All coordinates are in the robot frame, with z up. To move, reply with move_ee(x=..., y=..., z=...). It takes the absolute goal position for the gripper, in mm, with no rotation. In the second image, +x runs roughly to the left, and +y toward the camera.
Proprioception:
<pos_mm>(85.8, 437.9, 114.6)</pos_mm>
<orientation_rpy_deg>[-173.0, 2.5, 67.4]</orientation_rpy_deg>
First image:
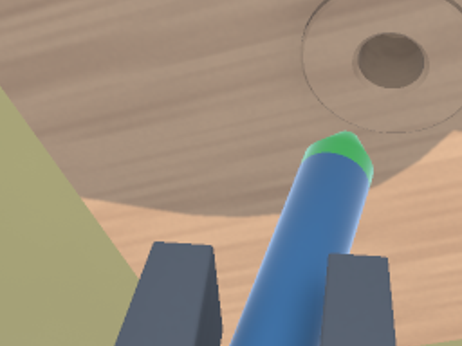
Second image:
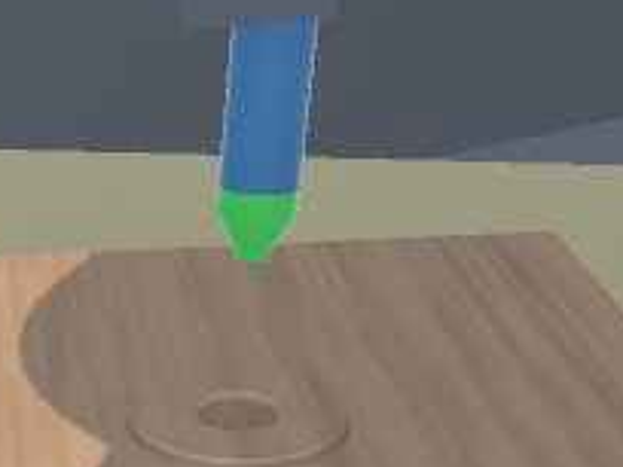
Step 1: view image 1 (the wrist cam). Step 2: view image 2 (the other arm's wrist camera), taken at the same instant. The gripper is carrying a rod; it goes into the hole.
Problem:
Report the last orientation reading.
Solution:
[-173.0, 2.5, 67.4]
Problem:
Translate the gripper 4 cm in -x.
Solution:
move_ee(x=45.8, y=437.9, z=114.6)
